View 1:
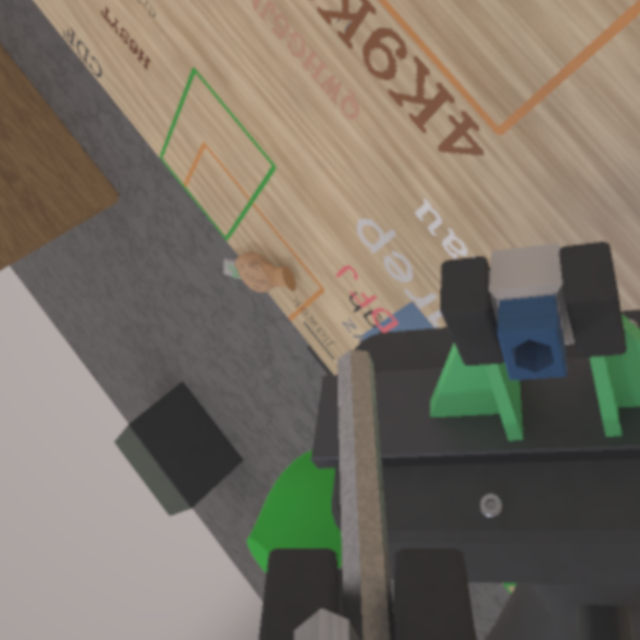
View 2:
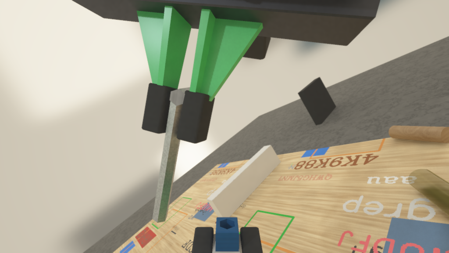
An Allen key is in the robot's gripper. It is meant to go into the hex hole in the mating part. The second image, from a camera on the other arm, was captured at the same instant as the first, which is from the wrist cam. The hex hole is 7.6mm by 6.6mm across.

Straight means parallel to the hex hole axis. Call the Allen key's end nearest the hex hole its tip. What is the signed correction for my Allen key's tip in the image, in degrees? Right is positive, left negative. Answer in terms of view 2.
11°
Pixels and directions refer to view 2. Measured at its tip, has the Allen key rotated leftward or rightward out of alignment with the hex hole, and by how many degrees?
Leftward, 11°
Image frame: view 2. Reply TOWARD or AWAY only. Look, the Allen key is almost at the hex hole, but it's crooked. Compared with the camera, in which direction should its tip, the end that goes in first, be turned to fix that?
TOWARD
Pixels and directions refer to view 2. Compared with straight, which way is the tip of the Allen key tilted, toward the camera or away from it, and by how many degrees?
Away from the camera, 8°
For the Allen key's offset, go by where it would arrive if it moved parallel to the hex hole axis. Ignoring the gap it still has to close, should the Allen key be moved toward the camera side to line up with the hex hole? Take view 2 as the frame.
Yes
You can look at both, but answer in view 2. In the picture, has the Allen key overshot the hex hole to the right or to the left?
It has overshot to the left.
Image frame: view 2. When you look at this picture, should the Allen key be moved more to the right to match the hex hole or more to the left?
right
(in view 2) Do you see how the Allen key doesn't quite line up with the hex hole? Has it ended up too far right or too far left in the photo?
It's ended up too far left.
